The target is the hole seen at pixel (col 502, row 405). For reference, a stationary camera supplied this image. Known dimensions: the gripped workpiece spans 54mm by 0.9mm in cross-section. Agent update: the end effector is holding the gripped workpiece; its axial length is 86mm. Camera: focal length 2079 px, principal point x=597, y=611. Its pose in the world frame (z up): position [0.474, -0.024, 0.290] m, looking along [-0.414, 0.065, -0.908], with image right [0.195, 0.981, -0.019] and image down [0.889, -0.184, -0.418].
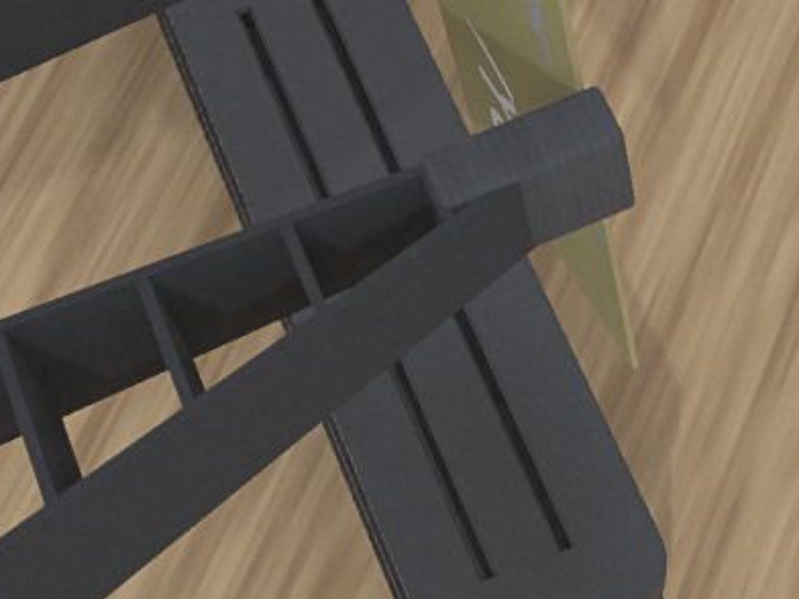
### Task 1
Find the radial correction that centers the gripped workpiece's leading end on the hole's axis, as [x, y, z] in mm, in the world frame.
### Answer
[10.0, -11.1, 0.0]

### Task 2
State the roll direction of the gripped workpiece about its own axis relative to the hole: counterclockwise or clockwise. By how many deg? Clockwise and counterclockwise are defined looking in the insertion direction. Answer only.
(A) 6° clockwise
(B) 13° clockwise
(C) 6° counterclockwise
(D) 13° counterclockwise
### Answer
C

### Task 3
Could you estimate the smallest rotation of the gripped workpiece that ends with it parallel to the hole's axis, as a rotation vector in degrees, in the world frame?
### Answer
[-6, 1, 0]

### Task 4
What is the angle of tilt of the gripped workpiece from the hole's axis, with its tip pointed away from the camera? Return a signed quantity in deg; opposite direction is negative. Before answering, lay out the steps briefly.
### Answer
Tip at x=551, y=238
50 mm back along its center line: x=496, y=13
If it were straight, that would be at x=536, y=12
The difference has a component of 4.6 px away from the camera
At about 6.1 px/mm, that's 4.6 / 6.1 = 0.8 mm
Its top leans asin(0.8 / 50) = 1° that way, so its tip points toward the camera
Final answer: -1

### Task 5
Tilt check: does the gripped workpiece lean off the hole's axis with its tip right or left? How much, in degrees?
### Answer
Right, 6°

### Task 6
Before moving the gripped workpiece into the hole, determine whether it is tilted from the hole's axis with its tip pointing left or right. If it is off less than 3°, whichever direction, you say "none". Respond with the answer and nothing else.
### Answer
Right

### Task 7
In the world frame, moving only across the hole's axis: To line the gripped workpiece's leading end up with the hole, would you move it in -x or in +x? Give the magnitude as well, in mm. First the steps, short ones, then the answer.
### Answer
Move right ≈ -10.0 mm, along [0.10, 0.99, 0.00]
Move away from the camera ≈ -11.1 mm, along [-0.99, 0.10, 0.00]
x: -10.0 × 0.1 + -11.1 × -0.99 = 10.0 mm
Final answer: +x, 10.0 mm

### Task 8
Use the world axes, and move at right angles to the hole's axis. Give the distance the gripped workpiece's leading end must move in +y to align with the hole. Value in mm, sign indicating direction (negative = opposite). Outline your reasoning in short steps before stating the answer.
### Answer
Move right ≈ -10.0 mm, along [0.10, 0.99, 0.00]
Move away from the camera ≈ -11.1 mm, along [-0.99, 0.10, 0.00]
y: -10.0 × 0.99 + -11.1 × 0.1 = -11.0 mm
Final answer: -11.0

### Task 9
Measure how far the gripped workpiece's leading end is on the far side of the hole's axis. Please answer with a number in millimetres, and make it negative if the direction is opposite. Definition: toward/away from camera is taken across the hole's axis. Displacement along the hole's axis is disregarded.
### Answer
11.1

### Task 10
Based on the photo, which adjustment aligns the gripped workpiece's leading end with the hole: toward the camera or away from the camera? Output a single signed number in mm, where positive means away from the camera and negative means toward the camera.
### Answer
-11.1

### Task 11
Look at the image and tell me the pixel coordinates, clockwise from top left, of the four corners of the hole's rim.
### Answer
x=438, y=278, x=449, y=274, x=570, y=541, x=559, y=545

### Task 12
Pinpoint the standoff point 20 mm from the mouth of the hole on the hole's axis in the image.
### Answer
x=494, y=338

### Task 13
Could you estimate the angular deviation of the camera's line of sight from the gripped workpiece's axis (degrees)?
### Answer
36°

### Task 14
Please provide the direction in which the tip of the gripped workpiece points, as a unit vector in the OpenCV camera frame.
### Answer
[0.12, 0.42, 0.90]

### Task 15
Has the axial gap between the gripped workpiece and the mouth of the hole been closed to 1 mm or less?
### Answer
No
